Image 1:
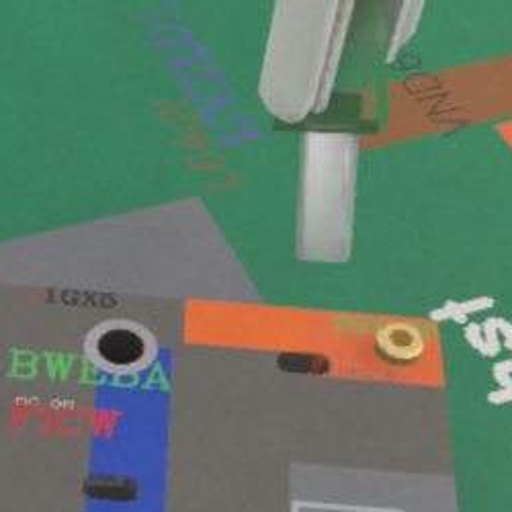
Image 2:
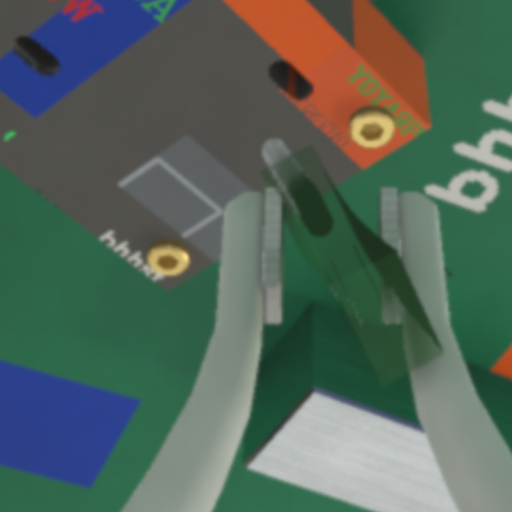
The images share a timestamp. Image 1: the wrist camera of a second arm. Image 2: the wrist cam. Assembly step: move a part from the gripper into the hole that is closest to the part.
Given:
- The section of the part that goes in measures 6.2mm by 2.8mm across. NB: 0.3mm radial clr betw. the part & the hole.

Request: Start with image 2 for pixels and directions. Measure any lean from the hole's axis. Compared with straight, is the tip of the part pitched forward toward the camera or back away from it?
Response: The tip is pitched back away from the camera.
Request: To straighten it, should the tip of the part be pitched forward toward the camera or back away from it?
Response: The tip should be pitched forward toward the camera.
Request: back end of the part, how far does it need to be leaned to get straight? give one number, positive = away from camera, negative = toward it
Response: +22°
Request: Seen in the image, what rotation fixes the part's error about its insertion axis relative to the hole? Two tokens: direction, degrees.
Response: anticlockwise 18
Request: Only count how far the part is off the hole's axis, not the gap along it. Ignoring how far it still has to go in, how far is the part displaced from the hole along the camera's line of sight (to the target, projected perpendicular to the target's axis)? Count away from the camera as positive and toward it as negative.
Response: -1.1 mm
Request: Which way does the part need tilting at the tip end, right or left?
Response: Right
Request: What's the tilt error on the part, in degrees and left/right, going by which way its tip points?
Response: 13° left
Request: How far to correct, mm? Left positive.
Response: -1.0 mm
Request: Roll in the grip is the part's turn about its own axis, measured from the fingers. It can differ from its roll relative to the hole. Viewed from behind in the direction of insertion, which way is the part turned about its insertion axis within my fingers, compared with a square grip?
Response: Anticlockwise
